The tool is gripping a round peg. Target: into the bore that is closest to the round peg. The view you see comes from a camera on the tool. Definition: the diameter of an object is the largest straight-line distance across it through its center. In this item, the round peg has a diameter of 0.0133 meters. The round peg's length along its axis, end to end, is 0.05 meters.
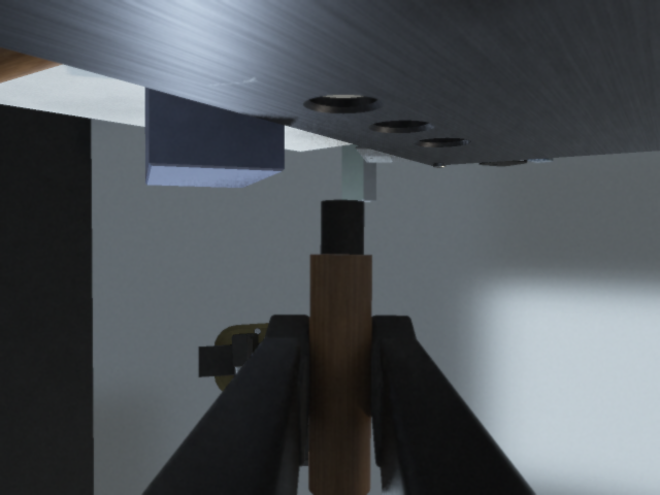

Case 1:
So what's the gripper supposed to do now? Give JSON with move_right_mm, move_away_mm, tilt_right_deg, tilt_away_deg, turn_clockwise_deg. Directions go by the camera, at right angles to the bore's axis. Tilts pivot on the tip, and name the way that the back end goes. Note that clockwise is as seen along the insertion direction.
{"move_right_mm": 0.3, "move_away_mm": -0.3, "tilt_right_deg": 0, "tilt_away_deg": 2, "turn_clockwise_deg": 0}
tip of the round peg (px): [341, 254]
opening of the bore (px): [343, 104]
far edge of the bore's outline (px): [343, 112]
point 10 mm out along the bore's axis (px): [343, 152]
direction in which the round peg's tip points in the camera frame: [0.01, -1.00, 0.00]
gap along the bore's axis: 31.8 mm
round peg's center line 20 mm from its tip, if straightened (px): [340, 347]
